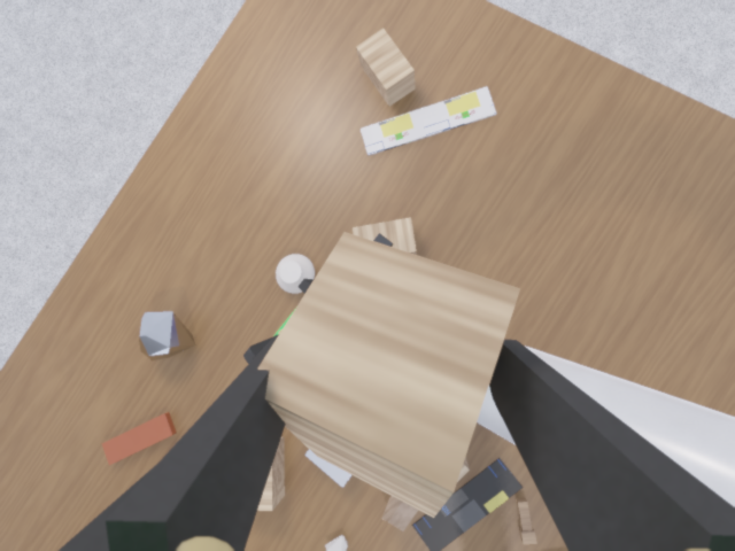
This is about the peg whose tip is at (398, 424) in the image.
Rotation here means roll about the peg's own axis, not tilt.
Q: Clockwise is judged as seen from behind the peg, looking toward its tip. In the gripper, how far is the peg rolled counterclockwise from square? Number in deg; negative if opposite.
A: -25
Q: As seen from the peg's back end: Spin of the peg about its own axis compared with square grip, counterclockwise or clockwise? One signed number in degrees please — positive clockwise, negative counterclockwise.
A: 25
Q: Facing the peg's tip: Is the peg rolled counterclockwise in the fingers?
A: yes
